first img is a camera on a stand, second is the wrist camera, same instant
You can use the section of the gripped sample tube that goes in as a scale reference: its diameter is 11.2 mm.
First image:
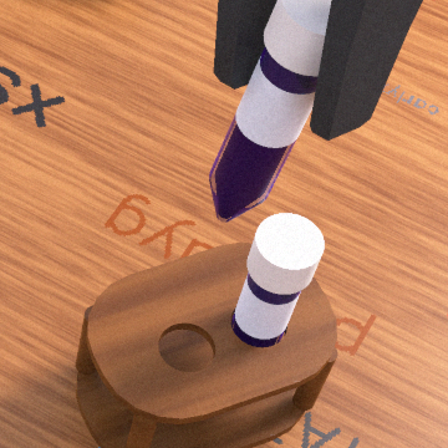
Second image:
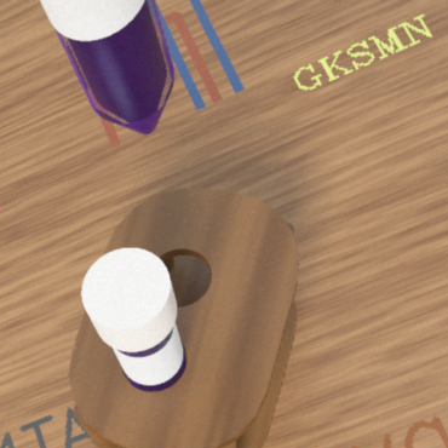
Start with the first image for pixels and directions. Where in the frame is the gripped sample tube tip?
[223, 216]

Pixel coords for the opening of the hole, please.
[186, 347]

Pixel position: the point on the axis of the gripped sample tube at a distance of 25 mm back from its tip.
[265, 128]

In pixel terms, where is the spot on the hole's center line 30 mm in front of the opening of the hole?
[211, 267]

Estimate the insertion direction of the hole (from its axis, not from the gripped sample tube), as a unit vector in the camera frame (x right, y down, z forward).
[-0.03, 0.50, 0.86]

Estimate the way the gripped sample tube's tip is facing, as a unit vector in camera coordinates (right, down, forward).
[-0.13, 0.51, 0.85]

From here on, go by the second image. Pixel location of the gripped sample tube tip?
[146, 125]

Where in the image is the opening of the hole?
[179, 277]

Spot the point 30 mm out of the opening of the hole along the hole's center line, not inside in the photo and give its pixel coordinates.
[157, 190]

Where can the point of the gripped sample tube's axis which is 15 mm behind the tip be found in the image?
[121, 58]

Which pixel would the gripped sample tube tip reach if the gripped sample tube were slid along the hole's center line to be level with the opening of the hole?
[183, 277]

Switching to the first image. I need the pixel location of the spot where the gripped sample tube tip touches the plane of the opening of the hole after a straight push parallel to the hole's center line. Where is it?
[184, 345]

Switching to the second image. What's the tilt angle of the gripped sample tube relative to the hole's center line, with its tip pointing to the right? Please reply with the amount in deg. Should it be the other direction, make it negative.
4

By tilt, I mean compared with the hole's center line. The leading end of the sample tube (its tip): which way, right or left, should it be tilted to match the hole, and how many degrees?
Left, 4°

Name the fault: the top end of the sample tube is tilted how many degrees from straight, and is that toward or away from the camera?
5 degrees toward the camera

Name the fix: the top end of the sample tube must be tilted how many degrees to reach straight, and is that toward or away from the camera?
5 degrees away from the camera

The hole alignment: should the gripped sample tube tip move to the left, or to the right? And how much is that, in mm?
1 mm left

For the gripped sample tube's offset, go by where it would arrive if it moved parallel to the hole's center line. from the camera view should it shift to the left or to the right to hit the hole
to the left

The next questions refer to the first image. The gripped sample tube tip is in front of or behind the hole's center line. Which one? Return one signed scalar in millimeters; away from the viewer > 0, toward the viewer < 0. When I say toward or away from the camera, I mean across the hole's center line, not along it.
0

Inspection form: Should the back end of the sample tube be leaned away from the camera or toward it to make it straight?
The back end should be leaned 3° toward the camera.
